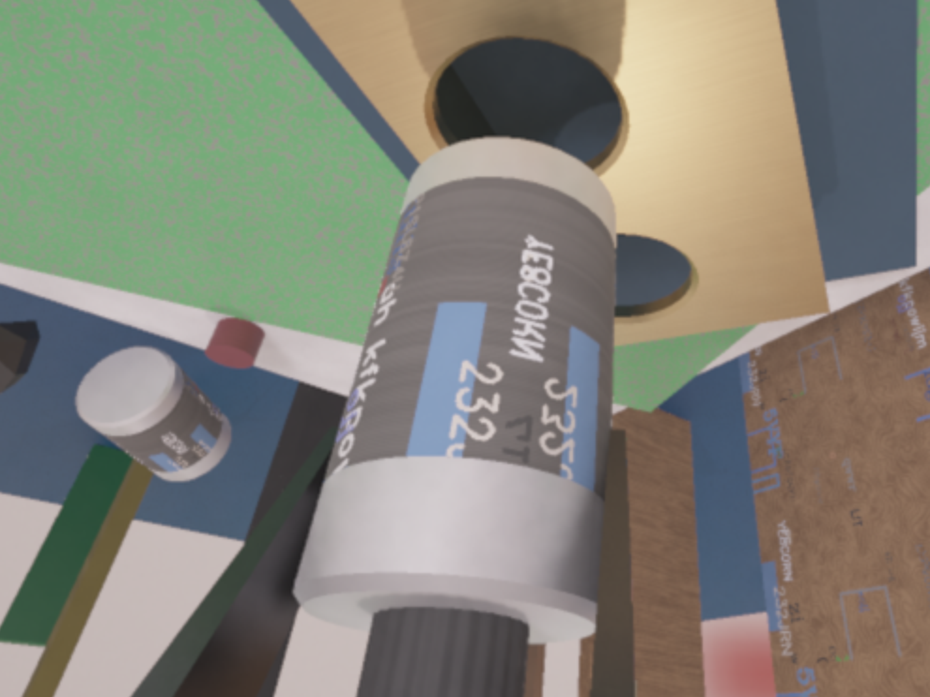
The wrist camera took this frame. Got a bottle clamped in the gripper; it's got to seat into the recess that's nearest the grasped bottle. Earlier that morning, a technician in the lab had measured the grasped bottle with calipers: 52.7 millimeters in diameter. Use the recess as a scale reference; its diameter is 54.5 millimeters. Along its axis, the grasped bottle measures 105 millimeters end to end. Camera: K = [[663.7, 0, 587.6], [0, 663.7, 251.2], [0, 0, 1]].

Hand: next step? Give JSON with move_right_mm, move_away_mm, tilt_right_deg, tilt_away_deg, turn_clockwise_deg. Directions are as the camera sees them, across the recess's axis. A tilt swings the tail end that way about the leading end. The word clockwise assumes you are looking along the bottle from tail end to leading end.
{"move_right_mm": 0.4, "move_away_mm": -0.1, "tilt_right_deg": 0, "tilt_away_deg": 0, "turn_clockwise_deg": 0}
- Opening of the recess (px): (527, 124)
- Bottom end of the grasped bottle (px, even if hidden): (513, 209)
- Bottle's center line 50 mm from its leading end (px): (486, 388)
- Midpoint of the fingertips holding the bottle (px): (481, 451)
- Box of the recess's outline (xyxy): [431, 42, 622, 190]
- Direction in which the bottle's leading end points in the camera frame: [0.04, -0.79, 0.61]
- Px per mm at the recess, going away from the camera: 2.6

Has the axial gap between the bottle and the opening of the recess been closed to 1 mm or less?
No
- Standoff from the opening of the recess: 32.4 mm
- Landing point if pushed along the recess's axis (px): (525, 124)
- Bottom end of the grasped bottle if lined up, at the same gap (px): (514, 209)
